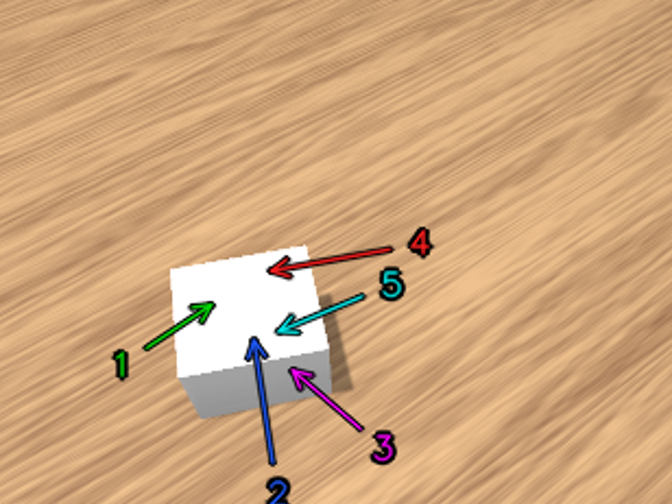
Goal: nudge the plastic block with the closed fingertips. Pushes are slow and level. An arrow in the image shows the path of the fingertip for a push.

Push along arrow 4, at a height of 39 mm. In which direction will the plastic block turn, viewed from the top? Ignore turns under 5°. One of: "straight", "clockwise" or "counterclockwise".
counterclockwise
